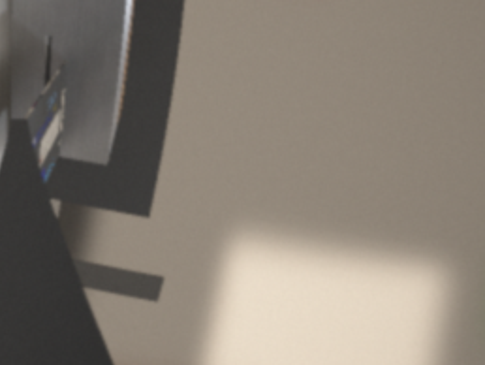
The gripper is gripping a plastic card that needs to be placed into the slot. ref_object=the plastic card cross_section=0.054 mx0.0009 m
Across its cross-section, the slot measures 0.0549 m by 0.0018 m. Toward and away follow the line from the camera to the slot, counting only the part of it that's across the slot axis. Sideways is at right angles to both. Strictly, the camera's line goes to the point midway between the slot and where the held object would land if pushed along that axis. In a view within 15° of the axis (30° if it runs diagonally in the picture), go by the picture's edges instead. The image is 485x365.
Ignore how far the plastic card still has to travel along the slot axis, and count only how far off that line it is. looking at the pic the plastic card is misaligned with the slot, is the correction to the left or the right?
to the left

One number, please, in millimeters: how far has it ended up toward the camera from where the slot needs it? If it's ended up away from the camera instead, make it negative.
-6.2 mm

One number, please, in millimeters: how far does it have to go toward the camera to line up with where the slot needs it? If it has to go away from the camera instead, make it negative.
+6.2 mm
